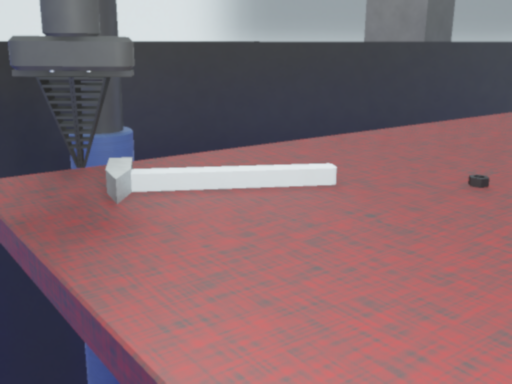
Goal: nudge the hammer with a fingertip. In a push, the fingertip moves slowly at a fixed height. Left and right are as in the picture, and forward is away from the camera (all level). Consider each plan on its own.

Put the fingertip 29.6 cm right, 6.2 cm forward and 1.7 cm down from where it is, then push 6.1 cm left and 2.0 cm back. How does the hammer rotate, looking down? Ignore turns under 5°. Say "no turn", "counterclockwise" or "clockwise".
no turn

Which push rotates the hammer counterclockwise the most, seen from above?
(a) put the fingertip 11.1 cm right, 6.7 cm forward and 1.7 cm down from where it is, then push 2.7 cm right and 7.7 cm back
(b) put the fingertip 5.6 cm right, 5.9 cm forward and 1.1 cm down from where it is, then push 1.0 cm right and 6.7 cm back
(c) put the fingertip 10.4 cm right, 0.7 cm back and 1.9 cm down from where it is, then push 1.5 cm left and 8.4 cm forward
(c)

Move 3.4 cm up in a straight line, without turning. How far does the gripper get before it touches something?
All the way
